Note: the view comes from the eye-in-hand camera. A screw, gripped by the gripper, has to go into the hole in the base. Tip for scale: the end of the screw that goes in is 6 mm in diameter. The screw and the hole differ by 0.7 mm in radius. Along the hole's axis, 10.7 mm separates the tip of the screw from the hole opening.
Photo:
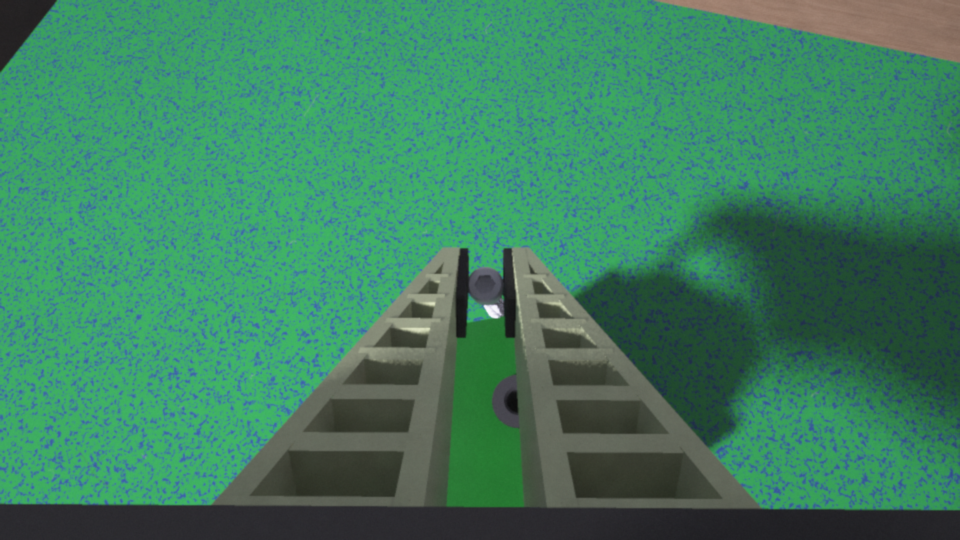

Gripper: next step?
Tilt the screw's back end 3.4° to the right and 10.9° toward the top of the picture, pivoting on its leading end. Move the screw 6.6 mm to the right and 27.4 mm toward the bottom of the picture. Then push it straight in.
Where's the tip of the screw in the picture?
(496, 309)
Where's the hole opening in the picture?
(518, 400)
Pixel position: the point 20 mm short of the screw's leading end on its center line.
(491, 298)
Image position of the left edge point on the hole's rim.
(506, 400)
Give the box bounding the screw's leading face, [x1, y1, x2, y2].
[487, 300, 505, 317]
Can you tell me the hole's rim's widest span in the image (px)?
23
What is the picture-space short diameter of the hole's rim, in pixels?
23
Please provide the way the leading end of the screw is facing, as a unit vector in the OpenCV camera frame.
[0.09, 0.21, 0.97]
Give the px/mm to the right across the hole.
3.1
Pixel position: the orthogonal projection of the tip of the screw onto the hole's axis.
(519, 393)
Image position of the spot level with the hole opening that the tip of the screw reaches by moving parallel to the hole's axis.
(496, 319)
